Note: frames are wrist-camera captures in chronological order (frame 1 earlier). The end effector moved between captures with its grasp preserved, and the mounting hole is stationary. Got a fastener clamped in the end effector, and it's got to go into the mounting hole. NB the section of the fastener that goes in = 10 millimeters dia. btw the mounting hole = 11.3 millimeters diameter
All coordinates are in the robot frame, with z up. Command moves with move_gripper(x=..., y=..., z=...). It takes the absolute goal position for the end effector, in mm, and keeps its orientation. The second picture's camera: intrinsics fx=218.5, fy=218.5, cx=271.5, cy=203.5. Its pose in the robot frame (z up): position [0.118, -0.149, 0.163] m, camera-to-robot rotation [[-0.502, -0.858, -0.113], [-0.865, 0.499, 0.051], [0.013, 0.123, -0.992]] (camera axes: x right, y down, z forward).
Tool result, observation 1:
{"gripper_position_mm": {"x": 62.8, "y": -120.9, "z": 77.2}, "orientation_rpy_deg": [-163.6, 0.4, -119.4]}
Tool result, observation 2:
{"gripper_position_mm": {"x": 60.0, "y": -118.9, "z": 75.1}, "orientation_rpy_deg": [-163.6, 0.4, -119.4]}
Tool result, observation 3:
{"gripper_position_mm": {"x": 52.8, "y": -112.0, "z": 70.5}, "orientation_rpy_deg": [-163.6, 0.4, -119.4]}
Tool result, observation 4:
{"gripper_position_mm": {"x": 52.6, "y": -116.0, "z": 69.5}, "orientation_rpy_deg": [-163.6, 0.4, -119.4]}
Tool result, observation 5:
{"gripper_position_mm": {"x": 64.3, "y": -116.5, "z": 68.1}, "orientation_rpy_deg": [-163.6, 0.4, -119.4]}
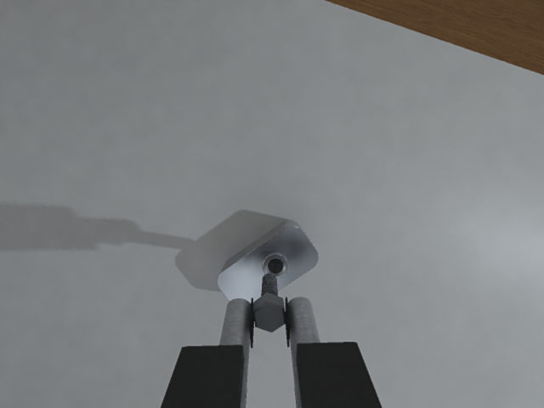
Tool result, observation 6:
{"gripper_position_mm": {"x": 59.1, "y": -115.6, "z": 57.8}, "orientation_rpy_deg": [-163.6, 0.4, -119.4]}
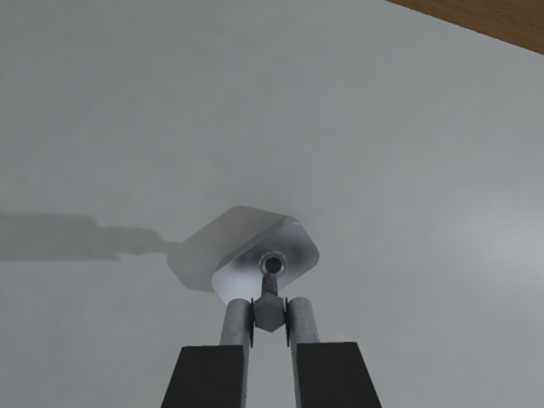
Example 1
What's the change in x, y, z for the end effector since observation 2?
{"x": -0.9, "y": 3.3, "z": -17.3}

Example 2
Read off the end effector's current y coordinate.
-115.6

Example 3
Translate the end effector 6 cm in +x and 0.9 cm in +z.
move_gripper(x=119.1, y=-115.6, z=66.8)
